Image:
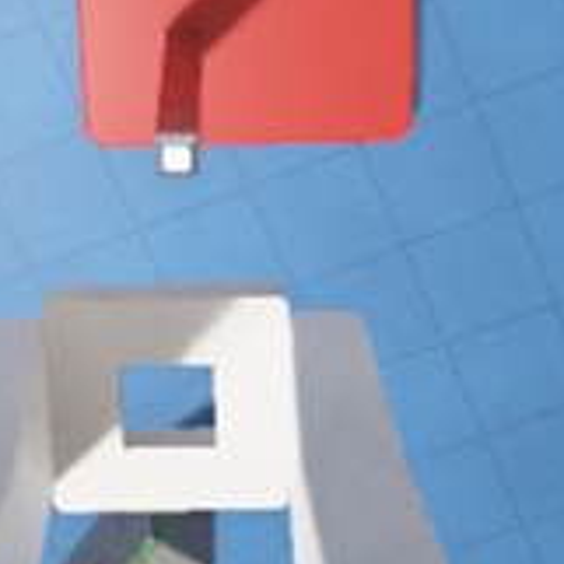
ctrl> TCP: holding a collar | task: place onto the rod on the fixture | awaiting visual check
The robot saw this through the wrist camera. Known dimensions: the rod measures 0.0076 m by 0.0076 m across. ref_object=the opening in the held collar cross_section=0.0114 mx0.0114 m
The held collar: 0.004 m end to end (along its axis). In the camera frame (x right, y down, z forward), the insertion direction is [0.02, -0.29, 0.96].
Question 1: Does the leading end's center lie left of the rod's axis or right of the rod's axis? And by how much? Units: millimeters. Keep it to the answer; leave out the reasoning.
right, 1 mm

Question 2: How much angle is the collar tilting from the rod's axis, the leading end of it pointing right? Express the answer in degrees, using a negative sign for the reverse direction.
-1

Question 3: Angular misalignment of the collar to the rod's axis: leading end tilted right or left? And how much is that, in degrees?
left, 1°

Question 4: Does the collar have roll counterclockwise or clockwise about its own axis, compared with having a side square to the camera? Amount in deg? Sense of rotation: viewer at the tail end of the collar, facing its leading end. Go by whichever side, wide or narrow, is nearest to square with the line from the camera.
counterclockwise, 4°

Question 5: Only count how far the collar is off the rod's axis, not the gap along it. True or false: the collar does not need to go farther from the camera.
False

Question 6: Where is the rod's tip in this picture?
(176, 159)

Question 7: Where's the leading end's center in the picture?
(168, 387)

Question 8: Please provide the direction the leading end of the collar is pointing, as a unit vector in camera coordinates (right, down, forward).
[0.01, -0.30, 0.95]

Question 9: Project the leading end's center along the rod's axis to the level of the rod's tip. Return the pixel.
(183, 129)
